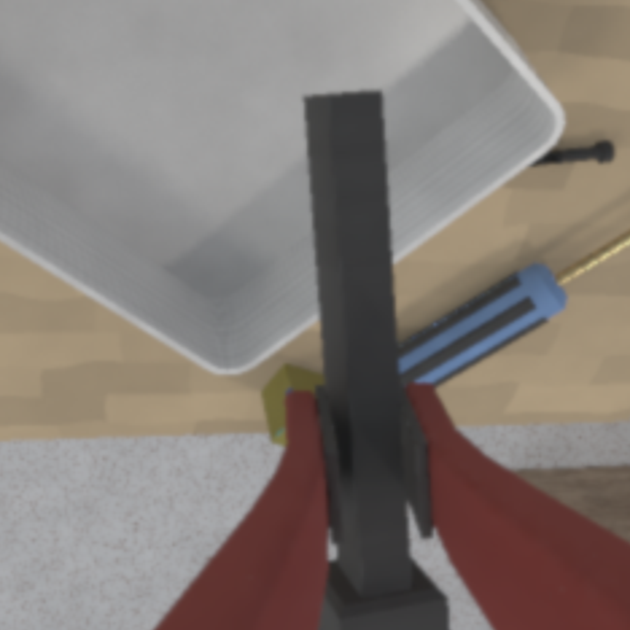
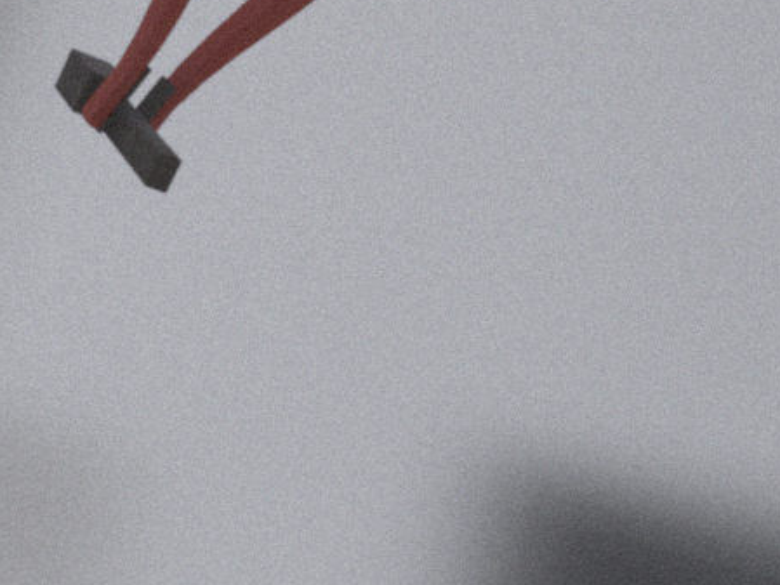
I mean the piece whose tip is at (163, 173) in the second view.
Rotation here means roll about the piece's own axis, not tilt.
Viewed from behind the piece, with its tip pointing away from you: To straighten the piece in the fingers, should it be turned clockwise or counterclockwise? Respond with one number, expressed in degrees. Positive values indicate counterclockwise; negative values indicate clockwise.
14
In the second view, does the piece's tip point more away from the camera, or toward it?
Toward
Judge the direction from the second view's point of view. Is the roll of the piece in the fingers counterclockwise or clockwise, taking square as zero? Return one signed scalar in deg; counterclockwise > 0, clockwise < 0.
14
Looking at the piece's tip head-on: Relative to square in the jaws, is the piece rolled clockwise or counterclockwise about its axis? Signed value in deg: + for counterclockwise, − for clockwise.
14
